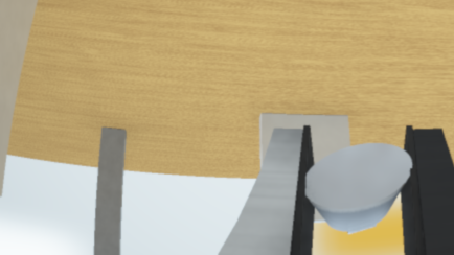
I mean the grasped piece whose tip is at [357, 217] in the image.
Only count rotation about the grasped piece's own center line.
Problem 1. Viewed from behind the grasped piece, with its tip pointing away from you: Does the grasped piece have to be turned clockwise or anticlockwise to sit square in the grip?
Clockwise
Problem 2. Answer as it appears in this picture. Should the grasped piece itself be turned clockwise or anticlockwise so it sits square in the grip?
Clockwise
